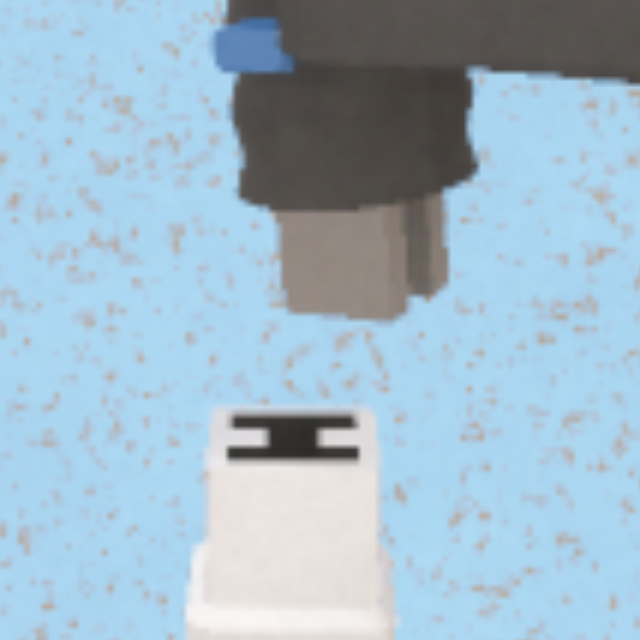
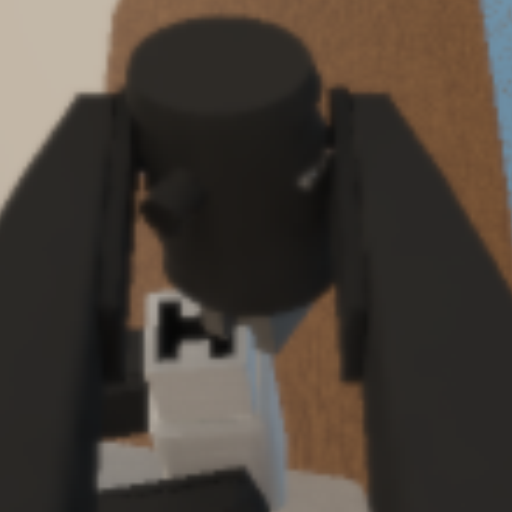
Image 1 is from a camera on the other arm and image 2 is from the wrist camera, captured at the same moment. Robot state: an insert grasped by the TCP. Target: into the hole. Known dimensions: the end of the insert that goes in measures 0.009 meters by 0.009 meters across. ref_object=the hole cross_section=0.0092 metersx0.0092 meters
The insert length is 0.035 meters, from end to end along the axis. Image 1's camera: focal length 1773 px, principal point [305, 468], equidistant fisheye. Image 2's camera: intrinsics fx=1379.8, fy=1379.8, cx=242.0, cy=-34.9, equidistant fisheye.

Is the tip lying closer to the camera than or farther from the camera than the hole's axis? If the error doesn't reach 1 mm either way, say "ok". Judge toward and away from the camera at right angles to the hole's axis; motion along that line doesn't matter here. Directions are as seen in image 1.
farther
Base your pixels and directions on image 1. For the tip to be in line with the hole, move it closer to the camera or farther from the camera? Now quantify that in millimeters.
8.6 mm closer
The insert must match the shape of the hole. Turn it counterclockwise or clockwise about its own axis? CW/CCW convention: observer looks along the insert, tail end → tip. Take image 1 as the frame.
counterclockwise
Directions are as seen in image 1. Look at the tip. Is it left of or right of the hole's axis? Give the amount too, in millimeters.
5.2 mm right
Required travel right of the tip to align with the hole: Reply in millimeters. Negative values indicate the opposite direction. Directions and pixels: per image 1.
-5.2
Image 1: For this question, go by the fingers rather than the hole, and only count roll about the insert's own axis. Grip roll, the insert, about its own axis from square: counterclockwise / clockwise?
clockwise
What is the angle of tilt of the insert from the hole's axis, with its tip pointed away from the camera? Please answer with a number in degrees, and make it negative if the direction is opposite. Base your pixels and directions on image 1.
0
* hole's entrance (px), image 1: [293, 437]
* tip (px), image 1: [367, 300]
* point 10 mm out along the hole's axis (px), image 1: [295, 301]
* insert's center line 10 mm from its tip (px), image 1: [358, 167]
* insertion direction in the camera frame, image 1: [-0.01, 0.92, 0.38]
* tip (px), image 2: [261, 318]
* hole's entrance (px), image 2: [195, 328]
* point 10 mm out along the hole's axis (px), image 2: [182, 273]
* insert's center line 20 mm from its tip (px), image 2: [238, 181]
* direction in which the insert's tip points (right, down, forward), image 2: [0.13, 0.85, 0.52]
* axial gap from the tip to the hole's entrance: 7.5 mm
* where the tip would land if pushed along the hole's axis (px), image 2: [269, 359]
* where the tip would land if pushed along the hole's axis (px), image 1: [365, 396]
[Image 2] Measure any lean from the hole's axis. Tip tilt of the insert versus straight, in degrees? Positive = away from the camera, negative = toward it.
-5°
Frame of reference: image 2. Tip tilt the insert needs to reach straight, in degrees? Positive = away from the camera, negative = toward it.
+5°
